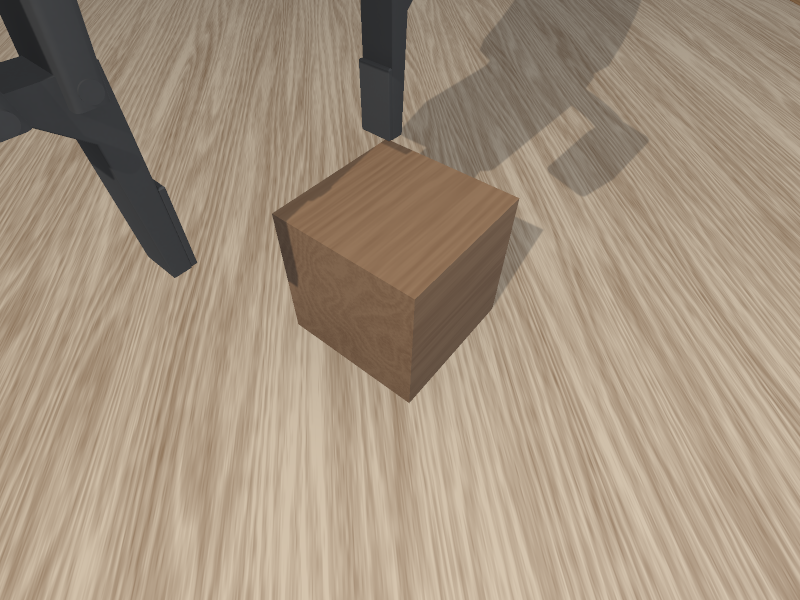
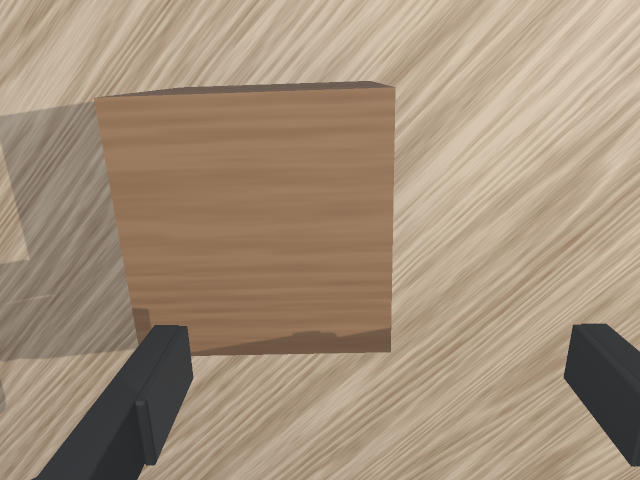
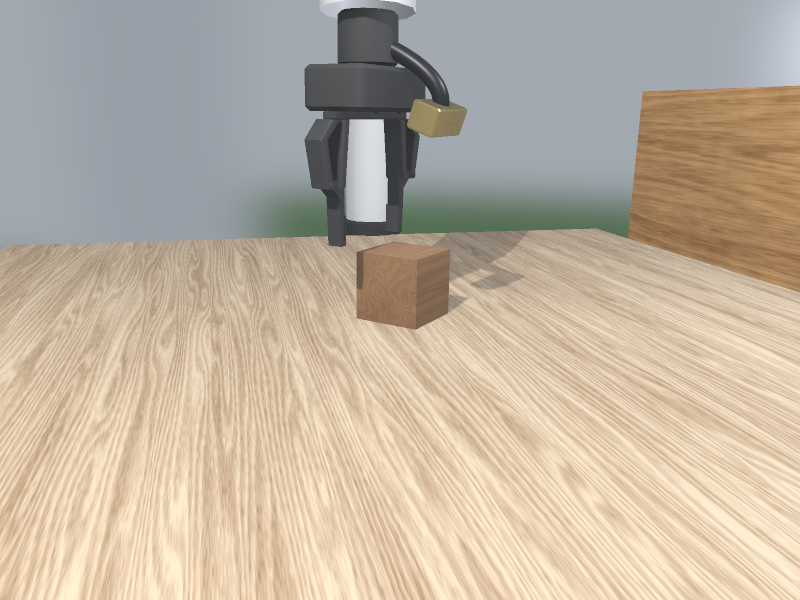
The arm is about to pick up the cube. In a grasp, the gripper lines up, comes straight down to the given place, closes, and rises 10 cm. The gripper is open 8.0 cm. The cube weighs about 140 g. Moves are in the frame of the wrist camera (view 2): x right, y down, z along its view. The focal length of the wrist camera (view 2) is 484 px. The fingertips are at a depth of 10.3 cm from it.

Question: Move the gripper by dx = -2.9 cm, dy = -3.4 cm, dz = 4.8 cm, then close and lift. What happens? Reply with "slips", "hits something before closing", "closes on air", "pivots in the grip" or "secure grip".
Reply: secure grip

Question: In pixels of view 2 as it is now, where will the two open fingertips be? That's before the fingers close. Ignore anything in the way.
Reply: [140, 207] and [396, 205]

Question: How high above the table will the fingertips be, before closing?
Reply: 1.8 cm

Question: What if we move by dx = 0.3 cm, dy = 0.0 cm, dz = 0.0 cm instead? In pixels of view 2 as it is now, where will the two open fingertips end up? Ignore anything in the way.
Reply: [205, 351] and [582, 350]

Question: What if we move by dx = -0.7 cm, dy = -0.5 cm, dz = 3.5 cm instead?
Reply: [199, 307] and [480, 306]
